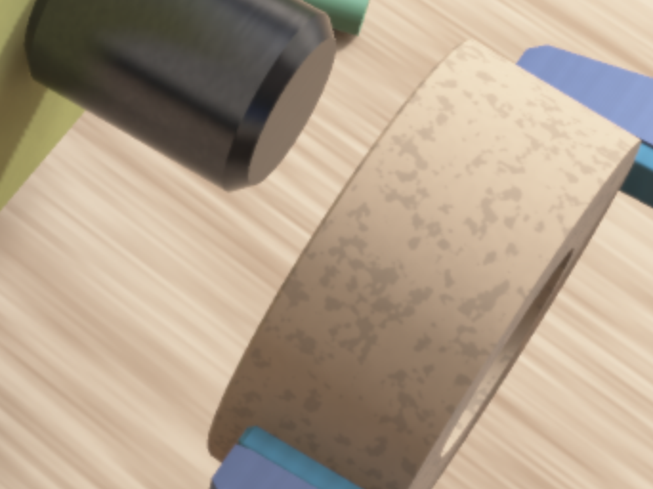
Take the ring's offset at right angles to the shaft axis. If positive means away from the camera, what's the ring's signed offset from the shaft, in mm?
-11.8 mm
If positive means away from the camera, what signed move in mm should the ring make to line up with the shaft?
+11.8 mm
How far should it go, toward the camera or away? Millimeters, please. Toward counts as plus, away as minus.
-11.8 mm
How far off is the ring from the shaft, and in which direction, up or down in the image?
7.4 mm down
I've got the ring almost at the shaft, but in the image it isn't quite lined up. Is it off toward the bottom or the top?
bottom
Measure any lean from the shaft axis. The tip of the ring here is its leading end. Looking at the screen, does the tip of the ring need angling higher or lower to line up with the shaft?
Lower
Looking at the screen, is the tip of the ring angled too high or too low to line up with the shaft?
Too high
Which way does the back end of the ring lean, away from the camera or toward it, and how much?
Away from the camera, 4 degrees.
